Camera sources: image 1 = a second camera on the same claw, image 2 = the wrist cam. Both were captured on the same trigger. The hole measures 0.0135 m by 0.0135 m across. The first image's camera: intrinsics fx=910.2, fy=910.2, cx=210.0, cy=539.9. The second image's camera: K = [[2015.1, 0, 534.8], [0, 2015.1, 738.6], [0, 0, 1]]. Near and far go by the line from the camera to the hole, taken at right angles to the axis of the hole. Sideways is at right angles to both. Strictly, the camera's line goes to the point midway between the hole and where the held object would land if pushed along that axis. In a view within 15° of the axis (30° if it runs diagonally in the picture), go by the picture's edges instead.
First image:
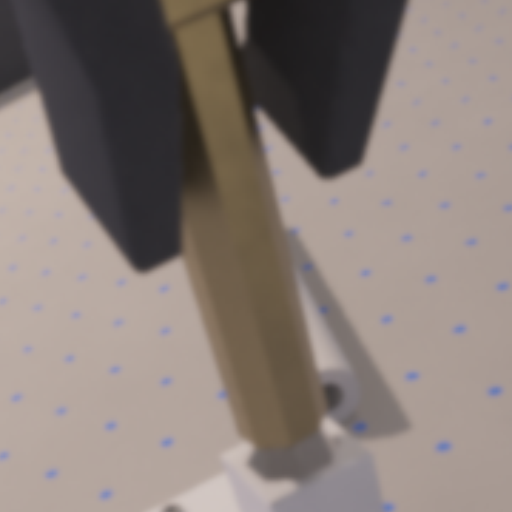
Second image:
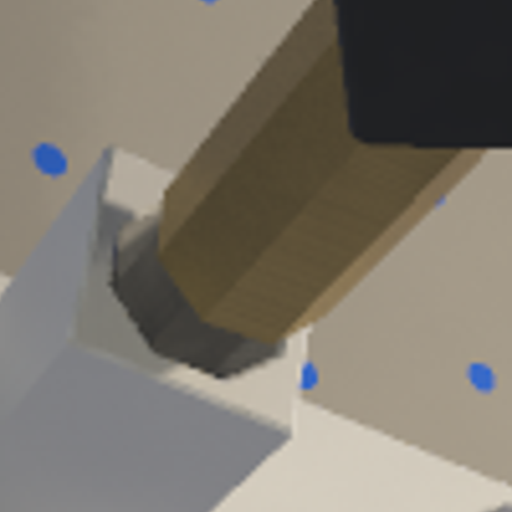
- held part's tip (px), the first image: (283, 423)
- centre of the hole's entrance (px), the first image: (293, 452)
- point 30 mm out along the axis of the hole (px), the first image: (244, 277)
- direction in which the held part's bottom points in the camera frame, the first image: [0.28, 0.74, 0.62]
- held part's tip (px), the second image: (242, 258)
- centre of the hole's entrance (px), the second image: (203, 288)
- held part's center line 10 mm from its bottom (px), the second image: (305, 187)
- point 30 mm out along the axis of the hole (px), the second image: (403, 59)
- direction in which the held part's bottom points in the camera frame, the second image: [-0.55, 0.31, 0.78]
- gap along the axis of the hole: 5.1 mm
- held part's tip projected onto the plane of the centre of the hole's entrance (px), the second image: (212, 291)
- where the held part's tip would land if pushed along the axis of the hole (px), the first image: (290, 450)
